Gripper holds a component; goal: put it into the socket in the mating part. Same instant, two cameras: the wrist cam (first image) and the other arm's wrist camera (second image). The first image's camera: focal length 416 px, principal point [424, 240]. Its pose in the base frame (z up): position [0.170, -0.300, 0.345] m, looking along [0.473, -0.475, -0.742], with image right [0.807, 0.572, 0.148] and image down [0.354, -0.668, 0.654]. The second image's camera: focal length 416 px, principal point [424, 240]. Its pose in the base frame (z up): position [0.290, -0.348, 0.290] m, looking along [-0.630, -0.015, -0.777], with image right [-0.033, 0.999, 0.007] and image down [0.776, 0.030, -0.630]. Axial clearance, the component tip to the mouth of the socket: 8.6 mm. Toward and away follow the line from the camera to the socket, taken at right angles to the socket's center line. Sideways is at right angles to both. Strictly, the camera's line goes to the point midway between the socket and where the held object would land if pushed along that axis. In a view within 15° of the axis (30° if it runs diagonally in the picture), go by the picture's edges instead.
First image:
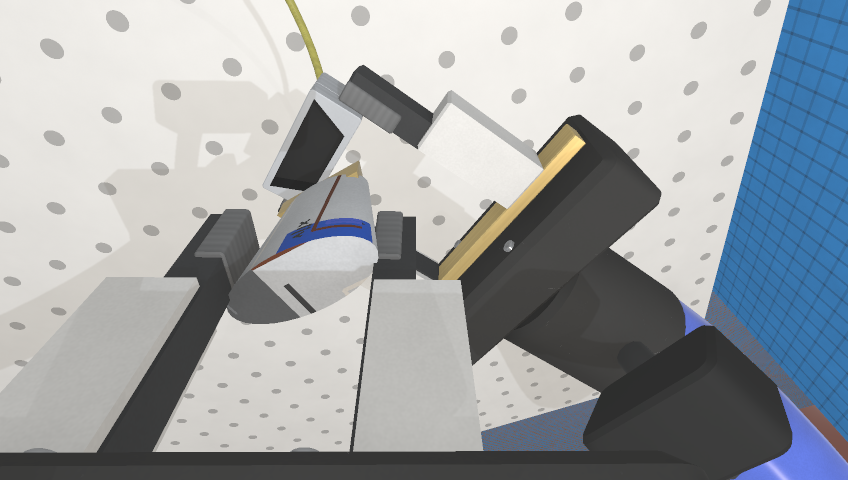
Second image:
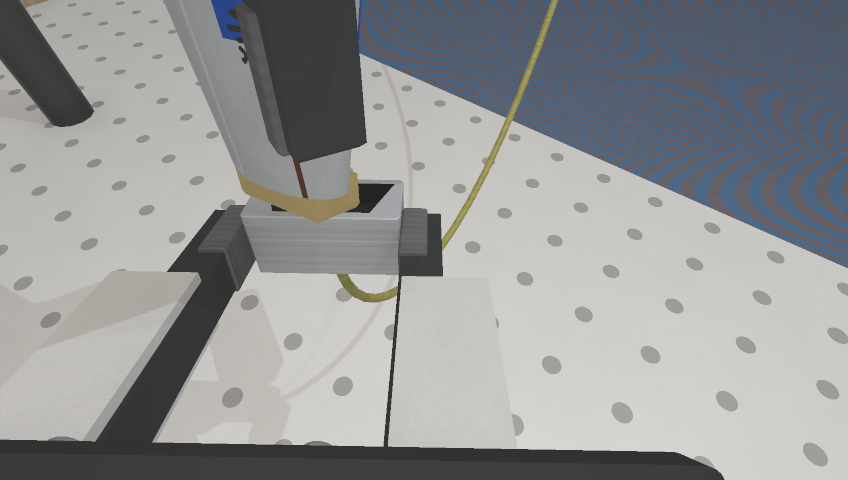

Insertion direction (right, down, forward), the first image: [-0.01, -0.59, 0.81]
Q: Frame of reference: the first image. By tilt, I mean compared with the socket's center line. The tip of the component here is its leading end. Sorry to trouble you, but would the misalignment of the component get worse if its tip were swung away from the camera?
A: Yes
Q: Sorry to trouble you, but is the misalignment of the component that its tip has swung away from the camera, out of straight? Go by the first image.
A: Yes
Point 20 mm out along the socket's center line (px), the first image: [297, 179]
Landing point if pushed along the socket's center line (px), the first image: [333, 181]
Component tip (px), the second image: [294, 198]
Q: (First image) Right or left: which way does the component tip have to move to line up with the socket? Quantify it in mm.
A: Left, 12 mm
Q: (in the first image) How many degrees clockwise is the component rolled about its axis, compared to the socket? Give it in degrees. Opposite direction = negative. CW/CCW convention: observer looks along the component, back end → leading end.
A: 27
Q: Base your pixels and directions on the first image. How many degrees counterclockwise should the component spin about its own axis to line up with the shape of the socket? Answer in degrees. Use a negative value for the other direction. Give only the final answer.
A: 27
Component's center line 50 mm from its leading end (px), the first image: [302, 274]
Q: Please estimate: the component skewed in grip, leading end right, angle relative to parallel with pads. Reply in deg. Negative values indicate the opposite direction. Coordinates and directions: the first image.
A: -1
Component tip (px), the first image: [329, 192]
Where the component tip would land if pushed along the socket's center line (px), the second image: [300, 222]
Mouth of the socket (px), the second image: [325, 196]
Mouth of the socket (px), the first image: [309, 155]
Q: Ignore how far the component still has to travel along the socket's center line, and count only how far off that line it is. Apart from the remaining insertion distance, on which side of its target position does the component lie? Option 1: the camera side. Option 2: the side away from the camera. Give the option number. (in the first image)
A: 2
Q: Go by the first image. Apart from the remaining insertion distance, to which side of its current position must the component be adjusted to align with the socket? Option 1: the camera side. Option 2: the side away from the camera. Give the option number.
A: 1
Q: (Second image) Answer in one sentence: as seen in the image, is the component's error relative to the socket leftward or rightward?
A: Its error is leftward.
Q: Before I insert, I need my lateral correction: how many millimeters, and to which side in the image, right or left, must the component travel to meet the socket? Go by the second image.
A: 9 mm, right
